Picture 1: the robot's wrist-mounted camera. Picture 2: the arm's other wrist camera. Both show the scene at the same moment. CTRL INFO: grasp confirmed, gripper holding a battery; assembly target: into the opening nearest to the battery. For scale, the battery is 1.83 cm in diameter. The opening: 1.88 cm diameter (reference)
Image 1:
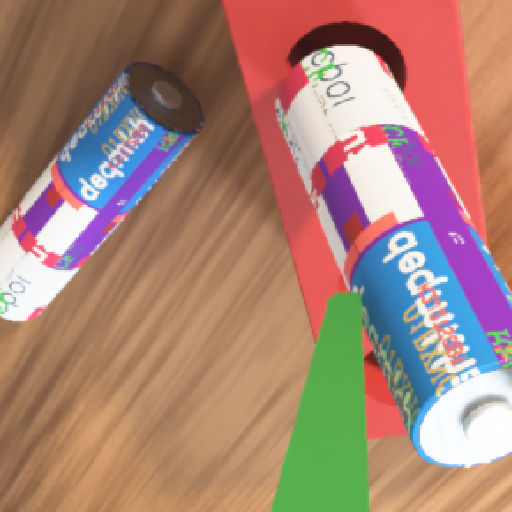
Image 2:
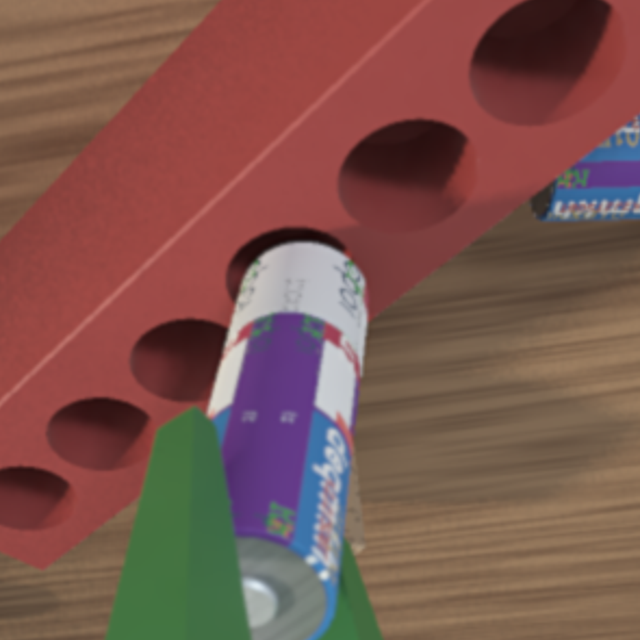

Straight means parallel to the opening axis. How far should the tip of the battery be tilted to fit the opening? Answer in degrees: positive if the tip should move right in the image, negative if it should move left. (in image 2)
-8°
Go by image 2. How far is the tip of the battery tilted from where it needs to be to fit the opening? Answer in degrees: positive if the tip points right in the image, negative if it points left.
+8°
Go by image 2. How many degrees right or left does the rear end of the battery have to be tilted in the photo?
8° right.
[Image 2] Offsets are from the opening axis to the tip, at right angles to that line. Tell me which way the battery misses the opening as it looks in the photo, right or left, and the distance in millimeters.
Right, 1.7 millimeters
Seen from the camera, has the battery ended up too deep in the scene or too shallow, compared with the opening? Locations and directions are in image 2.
Too deep
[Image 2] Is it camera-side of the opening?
No.
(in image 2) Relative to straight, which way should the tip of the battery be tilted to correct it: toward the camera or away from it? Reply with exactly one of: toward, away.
toward
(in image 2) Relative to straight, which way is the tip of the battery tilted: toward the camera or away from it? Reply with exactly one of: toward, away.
away
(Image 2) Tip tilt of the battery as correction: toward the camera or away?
As correction, the tip should be tilted 15° toward the camera.
